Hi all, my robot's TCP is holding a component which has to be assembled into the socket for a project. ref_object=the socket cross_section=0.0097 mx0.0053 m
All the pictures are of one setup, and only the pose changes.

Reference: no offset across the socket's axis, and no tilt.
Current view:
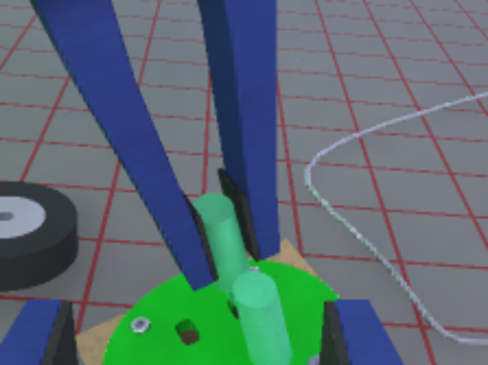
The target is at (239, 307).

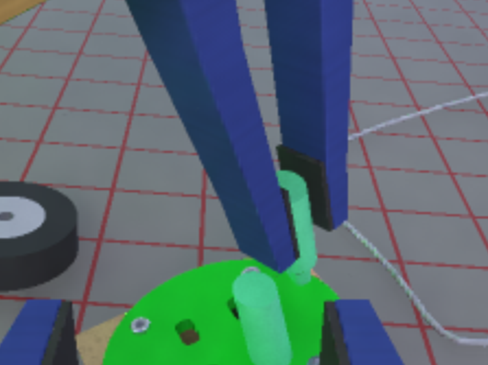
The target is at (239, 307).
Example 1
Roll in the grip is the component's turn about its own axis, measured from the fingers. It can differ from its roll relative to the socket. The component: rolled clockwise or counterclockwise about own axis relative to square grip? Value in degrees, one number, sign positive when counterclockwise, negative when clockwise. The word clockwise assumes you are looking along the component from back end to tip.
-20
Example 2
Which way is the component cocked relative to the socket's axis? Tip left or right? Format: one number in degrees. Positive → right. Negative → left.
-1
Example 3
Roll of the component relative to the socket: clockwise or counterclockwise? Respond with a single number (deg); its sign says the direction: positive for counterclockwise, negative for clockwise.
-1
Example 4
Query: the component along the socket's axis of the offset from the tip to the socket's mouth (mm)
9 mm

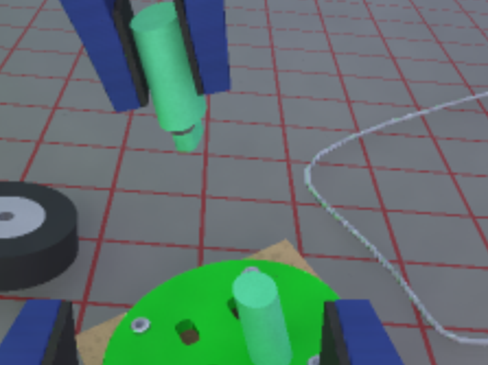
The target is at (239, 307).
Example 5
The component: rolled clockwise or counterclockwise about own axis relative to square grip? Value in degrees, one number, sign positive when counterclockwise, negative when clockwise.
-16
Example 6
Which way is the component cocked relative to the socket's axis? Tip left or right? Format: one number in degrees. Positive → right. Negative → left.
0
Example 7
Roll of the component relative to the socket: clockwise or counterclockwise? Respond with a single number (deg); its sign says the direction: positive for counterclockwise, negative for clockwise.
-38
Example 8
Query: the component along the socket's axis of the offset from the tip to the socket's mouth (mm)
56 mm

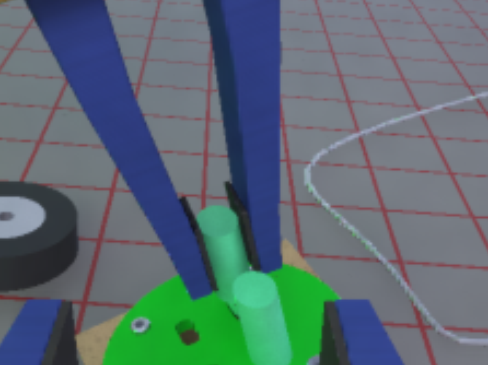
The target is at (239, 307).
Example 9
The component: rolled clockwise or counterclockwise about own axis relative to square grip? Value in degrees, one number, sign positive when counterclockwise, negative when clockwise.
7
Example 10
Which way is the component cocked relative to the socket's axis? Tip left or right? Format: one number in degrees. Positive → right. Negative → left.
0
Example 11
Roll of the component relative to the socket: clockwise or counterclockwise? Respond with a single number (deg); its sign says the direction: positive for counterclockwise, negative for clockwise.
0
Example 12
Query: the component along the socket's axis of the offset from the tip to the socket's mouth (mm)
1 mm
